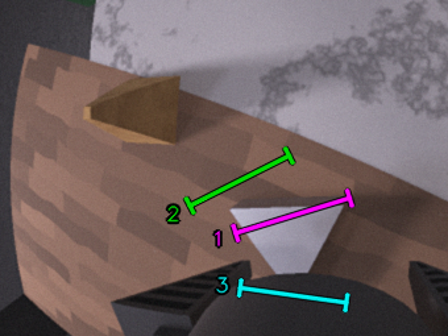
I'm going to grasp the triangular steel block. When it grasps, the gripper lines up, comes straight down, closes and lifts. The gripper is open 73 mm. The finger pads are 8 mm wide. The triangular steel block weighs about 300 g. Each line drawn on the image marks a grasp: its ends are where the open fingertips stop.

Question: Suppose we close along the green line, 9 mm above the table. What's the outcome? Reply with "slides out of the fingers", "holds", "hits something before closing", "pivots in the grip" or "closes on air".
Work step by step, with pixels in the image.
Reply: Open fingertips: (189, 205) and (289, 155)
Way in: clear.
Between the pads: nothing. They close 8 mm to the side of it.
Answer: closes on air
